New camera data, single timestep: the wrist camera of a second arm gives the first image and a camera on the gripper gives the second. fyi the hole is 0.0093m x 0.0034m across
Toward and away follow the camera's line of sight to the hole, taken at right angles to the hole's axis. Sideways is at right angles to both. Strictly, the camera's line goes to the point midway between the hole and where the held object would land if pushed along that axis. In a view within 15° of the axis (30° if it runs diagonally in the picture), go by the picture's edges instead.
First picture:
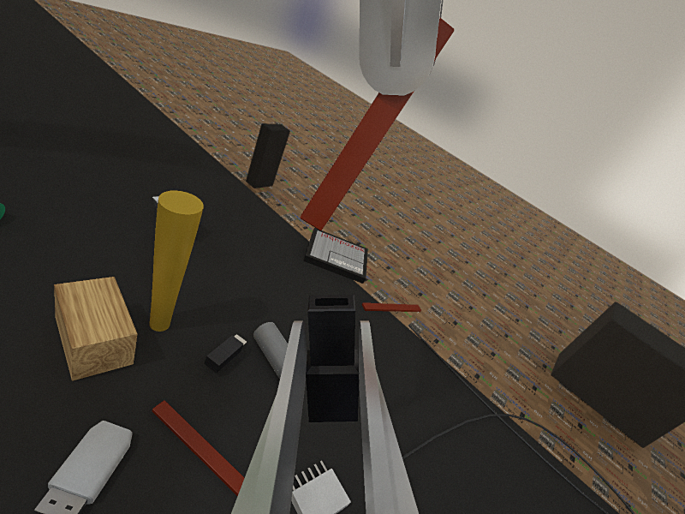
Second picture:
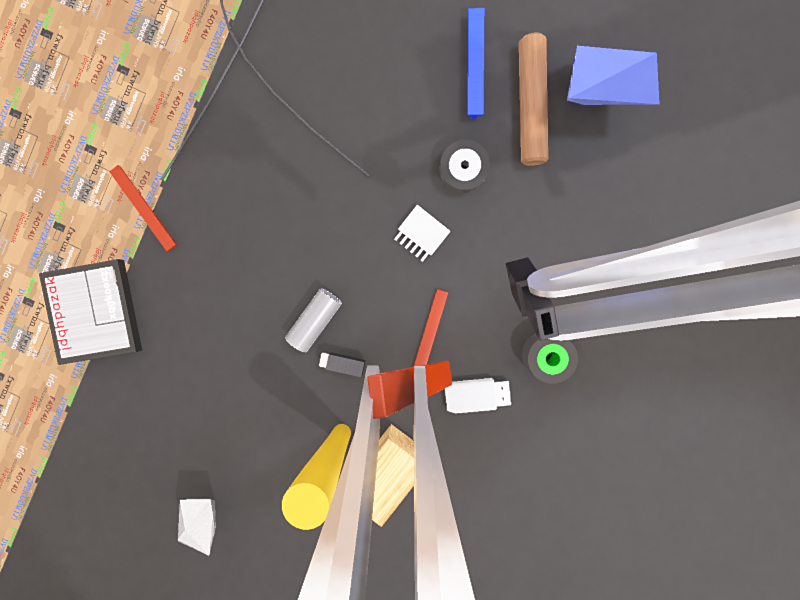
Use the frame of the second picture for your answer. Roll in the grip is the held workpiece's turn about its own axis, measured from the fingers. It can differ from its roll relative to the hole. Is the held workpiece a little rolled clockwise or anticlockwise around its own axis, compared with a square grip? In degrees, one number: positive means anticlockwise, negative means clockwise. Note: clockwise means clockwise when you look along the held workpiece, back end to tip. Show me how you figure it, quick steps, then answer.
Across its tip, its midline runs from (444, 361) to (448, 385)
Square in the fingers, that would run from (446, 361) to (446, 385)
So it's rolled about 9° anticlockwise
Answer: 9

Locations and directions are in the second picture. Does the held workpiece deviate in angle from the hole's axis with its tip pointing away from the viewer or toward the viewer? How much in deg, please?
34° away

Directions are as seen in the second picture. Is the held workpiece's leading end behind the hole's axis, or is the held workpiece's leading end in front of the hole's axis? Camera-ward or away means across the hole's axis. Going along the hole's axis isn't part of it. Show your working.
The second picture: tip at (446, 373), hole at (547, 323)
The first picture: tip at (310, 223), hole at (331, 301)
Let g be the gap along the axis, d the offset away from the second picture's camera, and s the offset to the right in the second picture
s ≈ -40.0 mm
In the second picture it looks -0.4 mm out along the axis: 0.54 g + 0.82 d + 0.18 s = -0.4
In the first picture it looks 28.1 mm out along the axis: 0.8 g - 0.03 d - 0.6 s = 28.1
Solving: g = 5.3 mm, d = 4.8 mm
Answer: behind

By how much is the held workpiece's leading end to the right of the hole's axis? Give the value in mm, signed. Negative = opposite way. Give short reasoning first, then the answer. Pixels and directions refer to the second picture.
Tip at (446, 373), hole at (547, 323)
Gap along the axis ≈ 5.2 mm
Pushed straight in, it lands at (445, 365)
Its miss has a component of 109.3 px to the left
Scale that way ≈ 2.73 px/mm
Offset = 109.3 / 2.73 = 40.0 mm
Answer: -40.0
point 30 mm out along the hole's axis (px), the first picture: (330, 201)
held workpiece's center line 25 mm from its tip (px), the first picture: (349, 164)
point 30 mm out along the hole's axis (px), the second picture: (574, 371)
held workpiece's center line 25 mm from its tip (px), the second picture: (431, 378)
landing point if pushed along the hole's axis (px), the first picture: (311, 236)

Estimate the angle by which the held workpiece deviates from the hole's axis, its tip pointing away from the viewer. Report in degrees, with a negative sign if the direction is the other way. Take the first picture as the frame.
-7

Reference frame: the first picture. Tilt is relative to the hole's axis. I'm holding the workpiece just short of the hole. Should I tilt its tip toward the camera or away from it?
Away from the camera.
